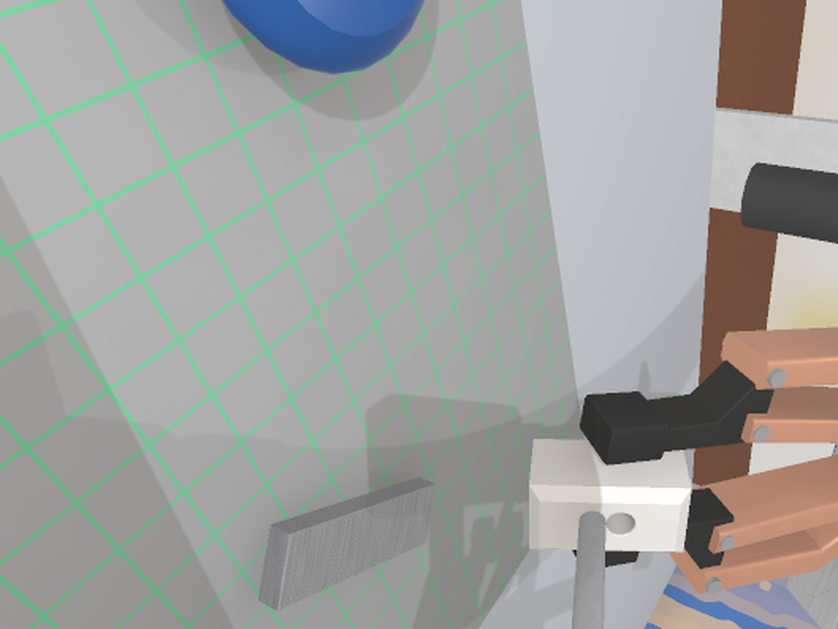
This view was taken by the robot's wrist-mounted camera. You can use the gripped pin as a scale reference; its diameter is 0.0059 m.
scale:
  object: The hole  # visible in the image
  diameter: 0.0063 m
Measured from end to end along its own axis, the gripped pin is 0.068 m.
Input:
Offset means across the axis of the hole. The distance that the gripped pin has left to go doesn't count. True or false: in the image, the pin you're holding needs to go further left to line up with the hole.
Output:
False
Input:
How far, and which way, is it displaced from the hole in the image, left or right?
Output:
6.1 mm left
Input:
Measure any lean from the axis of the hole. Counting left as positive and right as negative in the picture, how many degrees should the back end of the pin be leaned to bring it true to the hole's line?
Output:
-3°
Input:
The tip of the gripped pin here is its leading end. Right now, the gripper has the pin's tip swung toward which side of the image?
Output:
Right
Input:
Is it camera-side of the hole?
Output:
Yes.
